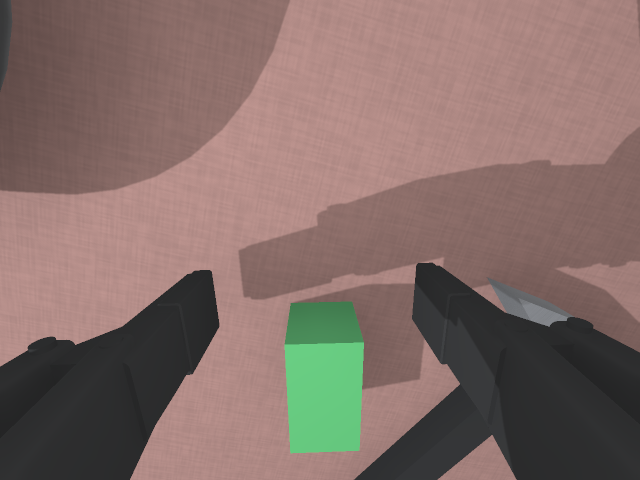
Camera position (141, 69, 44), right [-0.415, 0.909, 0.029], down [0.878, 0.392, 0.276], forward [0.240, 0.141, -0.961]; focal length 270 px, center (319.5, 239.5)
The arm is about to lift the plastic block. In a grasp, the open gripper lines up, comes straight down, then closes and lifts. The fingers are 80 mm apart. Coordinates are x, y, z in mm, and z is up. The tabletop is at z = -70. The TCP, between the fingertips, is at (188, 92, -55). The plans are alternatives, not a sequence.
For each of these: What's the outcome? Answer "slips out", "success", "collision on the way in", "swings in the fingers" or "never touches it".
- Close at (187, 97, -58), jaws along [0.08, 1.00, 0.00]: slips out
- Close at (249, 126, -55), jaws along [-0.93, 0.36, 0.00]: slips out
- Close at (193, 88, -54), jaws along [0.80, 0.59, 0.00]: collision on the way in
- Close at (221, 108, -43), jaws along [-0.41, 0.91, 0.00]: success
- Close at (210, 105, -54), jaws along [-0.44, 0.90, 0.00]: success
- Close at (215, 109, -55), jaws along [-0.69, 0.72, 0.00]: success
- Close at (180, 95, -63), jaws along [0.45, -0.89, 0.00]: never touches it
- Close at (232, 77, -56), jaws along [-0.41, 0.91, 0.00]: collision on the way in
